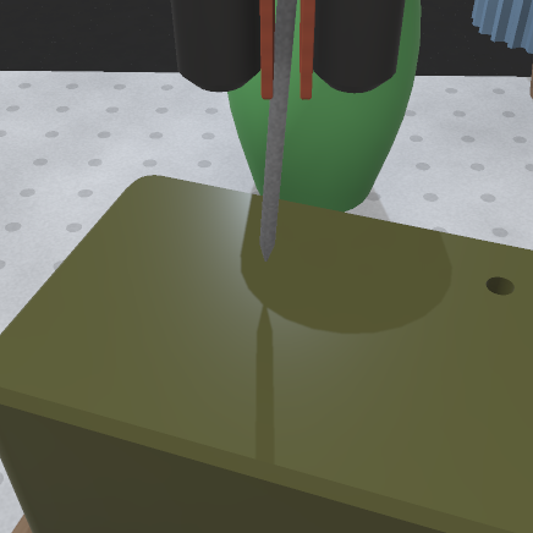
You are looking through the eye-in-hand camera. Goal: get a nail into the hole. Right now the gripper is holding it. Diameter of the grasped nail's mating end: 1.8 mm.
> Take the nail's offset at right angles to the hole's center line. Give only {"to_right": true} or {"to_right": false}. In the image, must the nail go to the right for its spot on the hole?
{"to_right": true}

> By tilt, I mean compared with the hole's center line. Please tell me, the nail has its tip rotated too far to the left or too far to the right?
Too far to the left.
